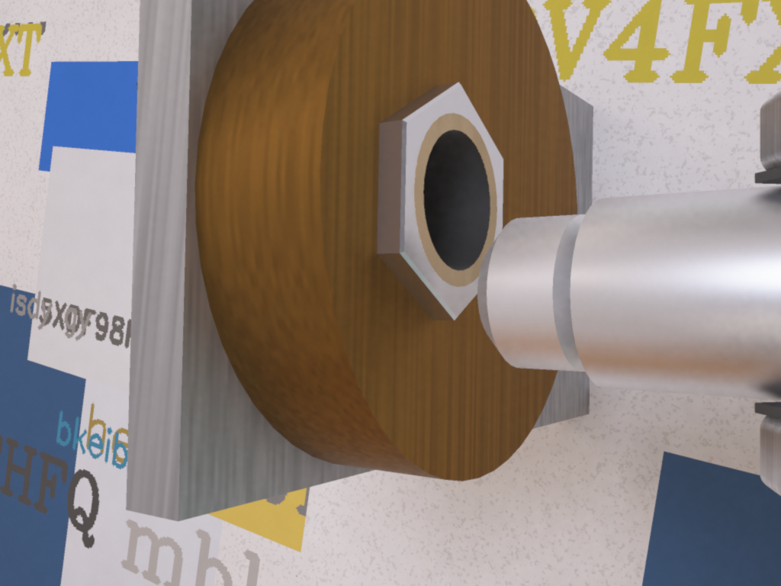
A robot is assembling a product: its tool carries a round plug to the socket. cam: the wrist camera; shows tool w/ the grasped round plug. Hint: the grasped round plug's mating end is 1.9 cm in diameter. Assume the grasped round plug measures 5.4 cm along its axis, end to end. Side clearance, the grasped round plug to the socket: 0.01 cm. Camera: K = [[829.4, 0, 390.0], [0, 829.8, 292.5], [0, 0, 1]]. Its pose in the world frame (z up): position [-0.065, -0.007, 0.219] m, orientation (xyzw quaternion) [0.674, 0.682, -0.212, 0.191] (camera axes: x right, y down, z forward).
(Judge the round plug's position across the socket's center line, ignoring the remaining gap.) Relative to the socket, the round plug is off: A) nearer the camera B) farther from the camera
A
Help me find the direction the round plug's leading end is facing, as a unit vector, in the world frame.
[0.00, -1.00, -0.04]
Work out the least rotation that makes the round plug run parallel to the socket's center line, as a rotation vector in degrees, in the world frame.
[-2, 0, 0]
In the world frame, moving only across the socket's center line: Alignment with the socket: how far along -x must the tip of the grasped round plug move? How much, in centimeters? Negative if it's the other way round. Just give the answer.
1.27
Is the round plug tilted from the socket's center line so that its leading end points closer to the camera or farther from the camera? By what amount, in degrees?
2° farther
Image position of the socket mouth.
[459, 200]
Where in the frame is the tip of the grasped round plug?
[502, 293]
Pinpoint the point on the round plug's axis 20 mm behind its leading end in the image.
[658, 293]
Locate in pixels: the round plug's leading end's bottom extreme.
[504, 344]
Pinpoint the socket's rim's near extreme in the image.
[423, 198]
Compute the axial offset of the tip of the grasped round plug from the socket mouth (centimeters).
0.80
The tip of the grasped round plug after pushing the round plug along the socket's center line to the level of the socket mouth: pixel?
[448, 292]
